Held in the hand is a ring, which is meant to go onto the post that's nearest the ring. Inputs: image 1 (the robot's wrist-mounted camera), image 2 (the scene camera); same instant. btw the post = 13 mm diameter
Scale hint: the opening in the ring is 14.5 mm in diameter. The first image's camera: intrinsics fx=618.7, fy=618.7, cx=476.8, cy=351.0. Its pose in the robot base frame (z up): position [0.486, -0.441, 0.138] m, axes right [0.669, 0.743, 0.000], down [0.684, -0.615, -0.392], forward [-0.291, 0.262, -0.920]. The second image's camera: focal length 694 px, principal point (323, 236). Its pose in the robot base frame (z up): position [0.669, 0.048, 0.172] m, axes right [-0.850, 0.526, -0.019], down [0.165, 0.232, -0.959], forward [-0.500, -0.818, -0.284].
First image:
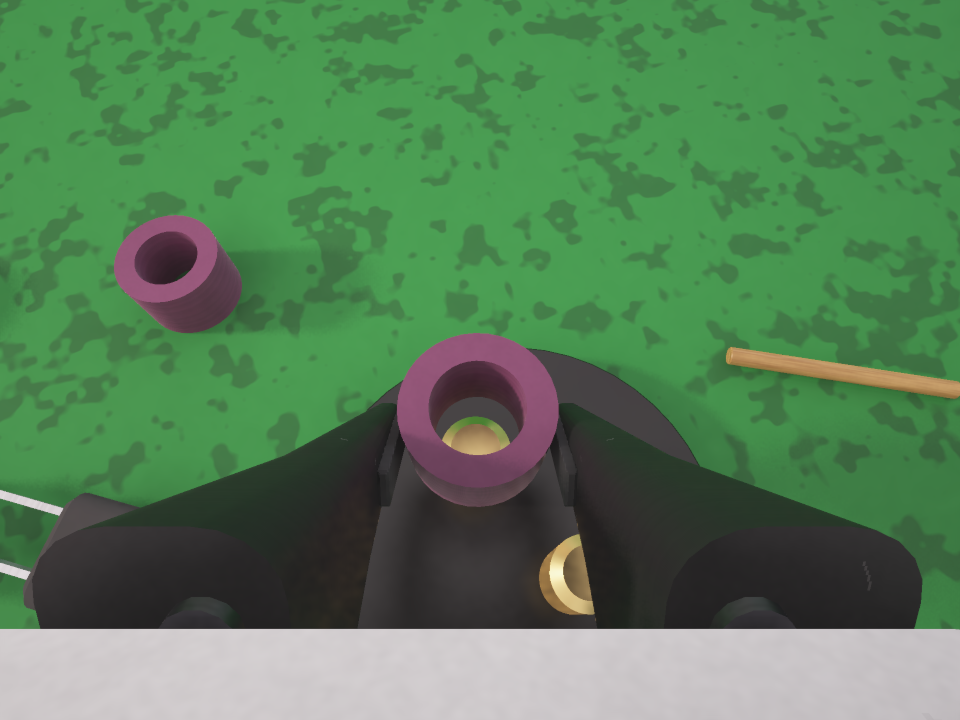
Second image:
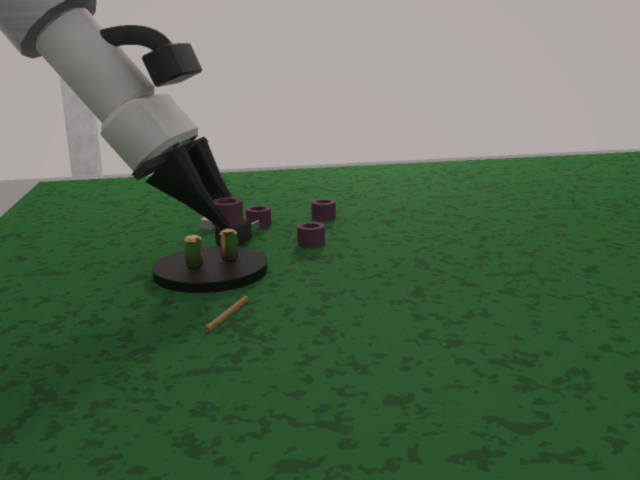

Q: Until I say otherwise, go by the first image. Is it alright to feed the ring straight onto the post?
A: Yes. It's lined up and straight, so push it straight on.
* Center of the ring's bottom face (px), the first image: (477, 436)
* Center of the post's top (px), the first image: (475, 447)
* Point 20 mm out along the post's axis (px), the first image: (475, 414)
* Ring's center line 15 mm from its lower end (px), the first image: (477, 410)
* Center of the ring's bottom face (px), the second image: (228, 222)
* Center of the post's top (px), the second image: (228, 230)
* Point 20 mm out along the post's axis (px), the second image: (226, 205)
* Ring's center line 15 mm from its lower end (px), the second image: (226, 203)
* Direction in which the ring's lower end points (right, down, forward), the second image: [0.02, 0.96, 0.29]
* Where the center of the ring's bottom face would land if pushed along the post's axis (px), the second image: (228, 230)
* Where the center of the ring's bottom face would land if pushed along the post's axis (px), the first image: (477, 445)
